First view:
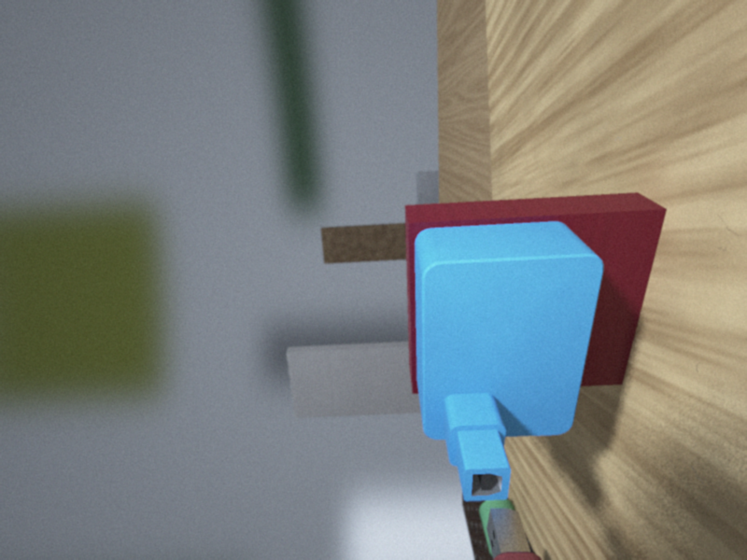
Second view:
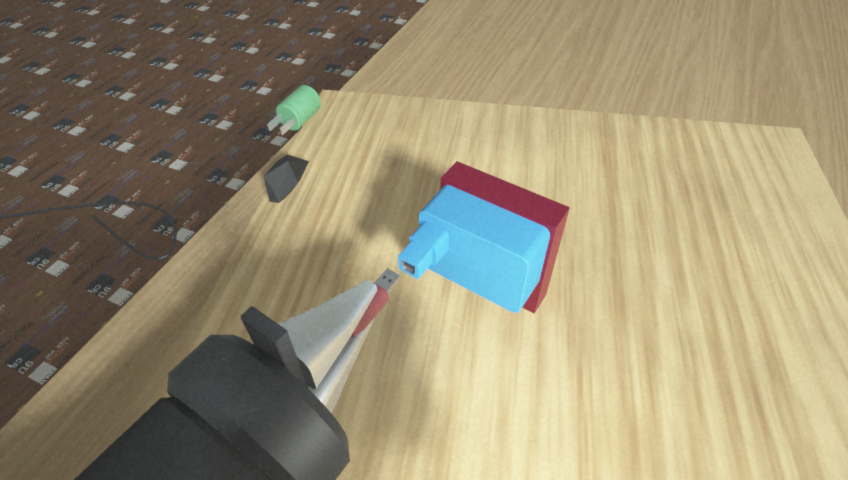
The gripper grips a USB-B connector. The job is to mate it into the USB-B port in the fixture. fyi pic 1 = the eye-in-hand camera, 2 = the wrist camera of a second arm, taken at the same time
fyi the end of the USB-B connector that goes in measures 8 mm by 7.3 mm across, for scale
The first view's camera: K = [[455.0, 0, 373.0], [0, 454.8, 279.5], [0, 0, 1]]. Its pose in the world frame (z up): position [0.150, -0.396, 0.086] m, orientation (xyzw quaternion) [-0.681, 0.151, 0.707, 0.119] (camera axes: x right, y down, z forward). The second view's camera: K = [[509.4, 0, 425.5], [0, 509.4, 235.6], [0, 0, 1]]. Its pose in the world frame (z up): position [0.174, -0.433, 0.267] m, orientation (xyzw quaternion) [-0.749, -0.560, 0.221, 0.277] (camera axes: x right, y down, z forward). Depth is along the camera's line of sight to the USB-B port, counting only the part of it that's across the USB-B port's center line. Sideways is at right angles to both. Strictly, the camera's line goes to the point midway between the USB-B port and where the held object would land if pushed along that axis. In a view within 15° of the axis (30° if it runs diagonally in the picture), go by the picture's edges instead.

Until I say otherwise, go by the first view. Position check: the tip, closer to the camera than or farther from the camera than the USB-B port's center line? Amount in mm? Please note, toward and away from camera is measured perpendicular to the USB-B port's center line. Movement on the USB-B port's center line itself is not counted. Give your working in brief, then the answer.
The first view: tip at (502, 517), USB-B port at (486, 484)
The second view: tip at (394, 275), USB-B port at (408, 267)
Let g be the gap along the axis, d the offset away from the first view's camera, and s the offset to the right in the first view
s ≈ 1.7 mm
In the first view it looks 8.1 mm out along the axis: 0.8 g + 0.6 d = 8.1
In the second view it looks -2.8 mm across the axis (right is positive): -0.77 d + 0.63 s = -2.8
Solving: g = 6.4 mm, d = 5.0 mm
So: 5.0 mm farther
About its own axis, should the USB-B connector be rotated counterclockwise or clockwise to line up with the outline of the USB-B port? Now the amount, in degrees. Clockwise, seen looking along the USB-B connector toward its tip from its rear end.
3° counterclockwise
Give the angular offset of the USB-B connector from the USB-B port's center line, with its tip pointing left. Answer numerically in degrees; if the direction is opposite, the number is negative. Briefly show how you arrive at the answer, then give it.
Tip at (502, 517)
10 mm back along its center line: (512, 557)
If it were straight, that would be at (512, 557)
The difference has a component of 0.3 px left
At about 4.29 px/mm, that's 0.3 / 4.29 = 0.1 mm
Its rear end leans asin(0.1 / 10) = 1° that way, so its tip points right
So: -1
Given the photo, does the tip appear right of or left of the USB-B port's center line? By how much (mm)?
1.7 mm right
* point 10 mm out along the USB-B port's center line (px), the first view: (495, 520)
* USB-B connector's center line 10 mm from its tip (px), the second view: (382, 289)
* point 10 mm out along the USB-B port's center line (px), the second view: (396, 281)
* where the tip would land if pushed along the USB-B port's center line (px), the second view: (401, 267)
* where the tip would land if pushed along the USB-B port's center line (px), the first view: (496, 495)
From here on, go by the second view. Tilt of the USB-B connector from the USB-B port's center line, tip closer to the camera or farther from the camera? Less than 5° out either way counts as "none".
none
